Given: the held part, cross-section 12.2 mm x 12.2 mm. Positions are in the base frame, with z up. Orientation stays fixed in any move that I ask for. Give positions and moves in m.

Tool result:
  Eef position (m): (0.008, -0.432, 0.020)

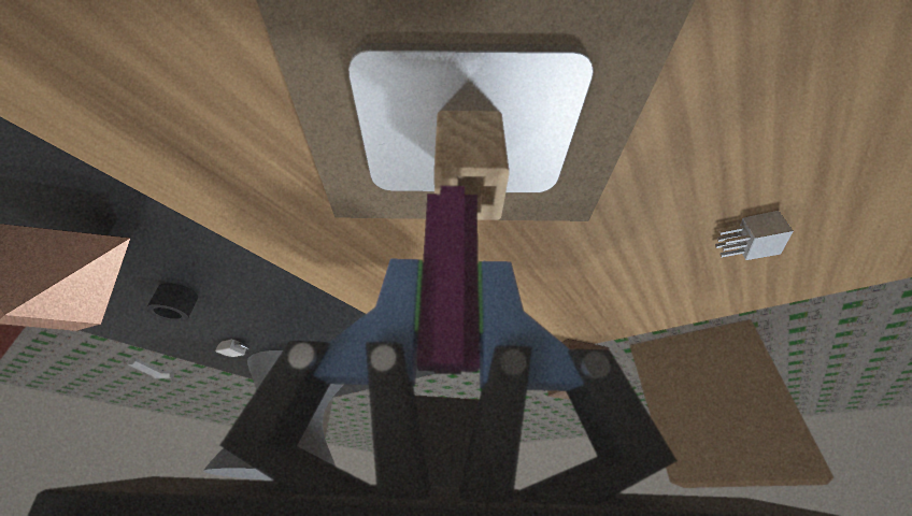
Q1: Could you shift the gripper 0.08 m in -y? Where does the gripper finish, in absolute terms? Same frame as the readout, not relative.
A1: (0.008, -0.512, 0.020)
